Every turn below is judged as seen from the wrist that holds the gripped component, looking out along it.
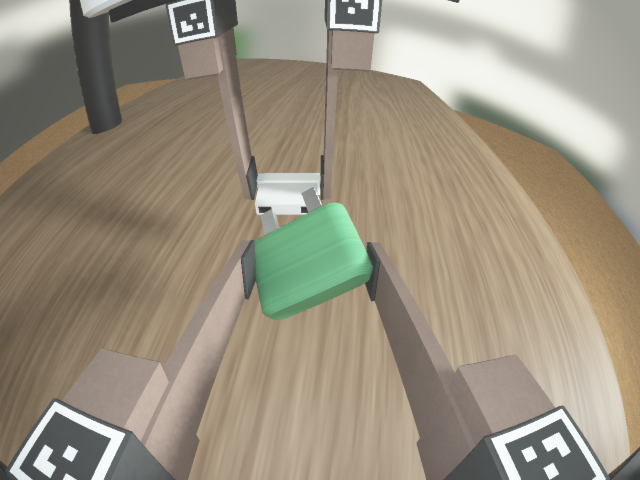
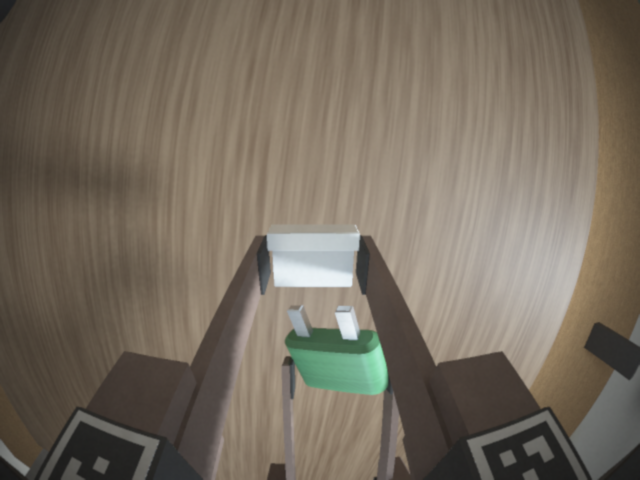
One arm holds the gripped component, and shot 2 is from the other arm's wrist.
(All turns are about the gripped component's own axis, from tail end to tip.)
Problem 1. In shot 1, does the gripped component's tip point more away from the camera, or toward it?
Away
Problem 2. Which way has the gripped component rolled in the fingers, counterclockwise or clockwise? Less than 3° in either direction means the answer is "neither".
Counterclockwise
